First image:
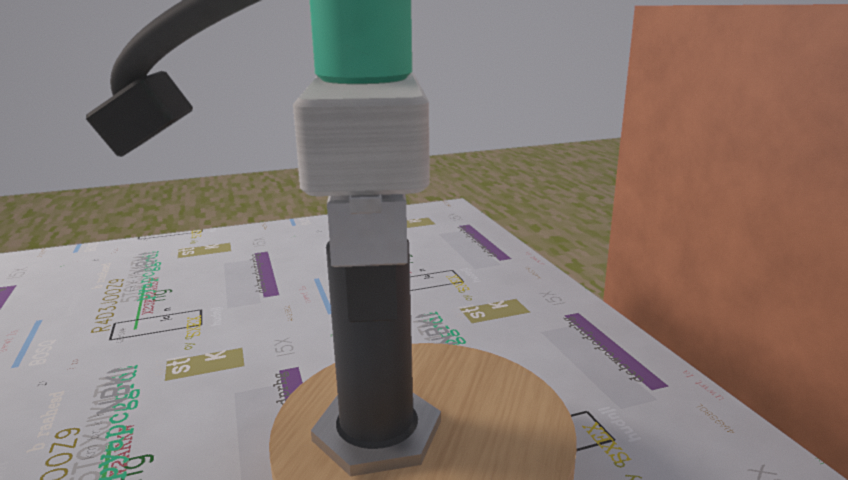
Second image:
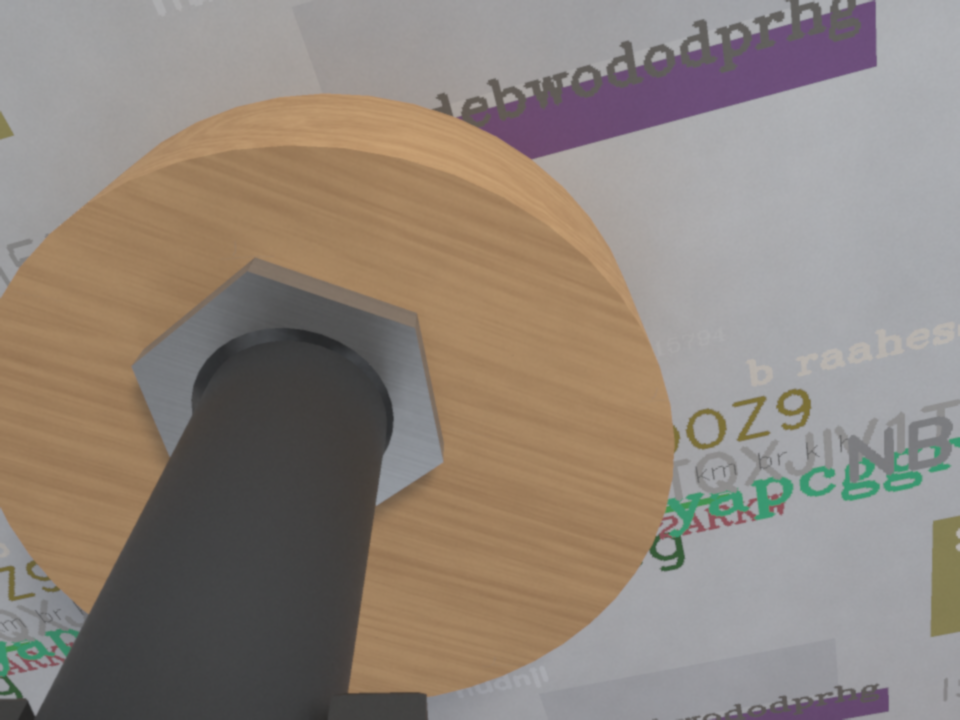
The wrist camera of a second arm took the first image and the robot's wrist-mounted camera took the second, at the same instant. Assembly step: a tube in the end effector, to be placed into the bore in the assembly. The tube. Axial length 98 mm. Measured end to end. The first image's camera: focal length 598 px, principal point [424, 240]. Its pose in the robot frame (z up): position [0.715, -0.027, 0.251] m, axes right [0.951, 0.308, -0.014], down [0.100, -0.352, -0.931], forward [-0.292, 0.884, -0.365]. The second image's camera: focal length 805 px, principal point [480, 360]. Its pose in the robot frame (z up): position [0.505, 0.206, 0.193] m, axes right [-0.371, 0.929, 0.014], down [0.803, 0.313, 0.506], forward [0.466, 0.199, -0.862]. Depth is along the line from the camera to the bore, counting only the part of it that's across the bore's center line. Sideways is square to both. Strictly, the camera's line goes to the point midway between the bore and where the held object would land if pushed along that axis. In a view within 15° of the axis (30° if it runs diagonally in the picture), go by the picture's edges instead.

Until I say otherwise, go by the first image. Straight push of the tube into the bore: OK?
Yes. It's lined up and straight, so slide it straight in.

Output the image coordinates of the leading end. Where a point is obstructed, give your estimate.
[376, 416]

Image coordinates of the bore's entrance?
[377, 420]

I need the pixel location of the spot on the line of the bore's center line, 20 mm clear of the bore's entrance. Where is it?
[375, 388]

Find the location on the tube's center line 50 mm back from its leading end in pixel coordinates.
[372, 333]

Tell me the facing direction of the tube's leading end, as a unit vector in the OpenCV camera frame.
[0.01, 0.93, 0.37]

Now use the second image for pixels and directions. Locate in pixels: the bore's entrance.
[293, 416]

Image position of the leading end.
[295, 419]

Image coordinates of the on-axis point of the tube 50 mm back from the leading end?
[238, 600]

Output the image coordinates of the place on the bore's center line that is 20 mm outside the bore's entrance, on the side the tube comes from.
[274, 475]

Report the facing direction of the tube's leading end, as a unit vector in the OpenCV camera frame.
[-0.01, -0.51, 0.86]

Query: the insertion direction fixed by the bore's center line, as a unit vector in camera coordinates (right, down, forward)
[-0.01, -0.51, 0.86]

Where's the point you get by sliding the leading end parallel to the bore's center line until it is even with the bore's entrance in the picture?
[297, 415]

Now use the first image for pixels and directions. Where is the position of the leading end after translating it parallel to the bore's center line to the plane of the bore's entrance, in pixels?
[376, 419]

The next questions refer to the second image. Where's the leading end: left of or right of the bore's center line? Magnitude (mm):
right, 1 mm

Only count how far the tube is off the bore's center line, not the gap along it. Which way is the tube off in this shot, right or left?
It's off to the right.
